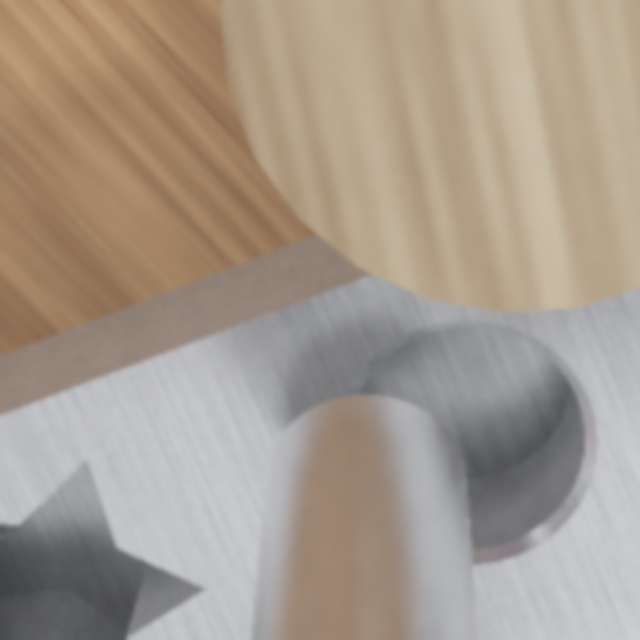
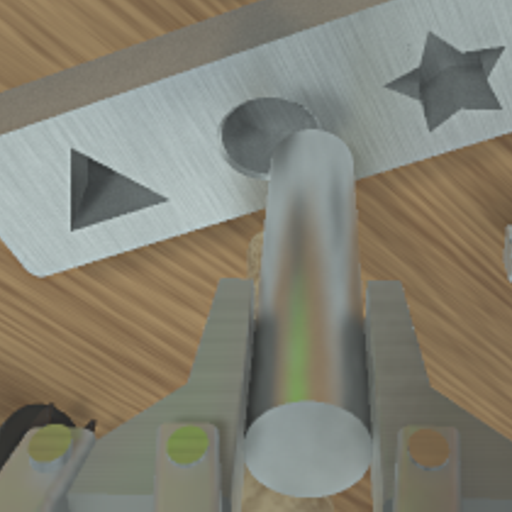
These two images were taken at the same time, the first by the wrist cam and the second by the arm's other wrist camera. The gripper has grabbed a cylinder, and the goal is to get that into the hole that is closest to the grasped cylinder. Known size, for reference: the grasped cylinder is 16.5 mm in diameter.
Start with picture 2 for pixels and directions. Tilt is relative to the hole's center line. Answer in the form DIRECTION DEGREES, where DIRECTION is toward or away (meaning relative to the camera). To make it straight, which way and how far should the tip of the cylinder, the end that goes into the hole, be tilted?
toward 8.4
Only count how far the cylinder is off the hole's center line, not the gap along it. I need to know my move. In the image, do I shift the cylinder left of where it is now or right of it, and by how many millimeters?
Left of it, 9 mm
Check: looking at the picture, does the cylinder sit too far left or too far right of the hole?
Too far right
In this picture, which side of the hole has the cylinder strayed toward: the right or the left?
It has strayed toward the right.
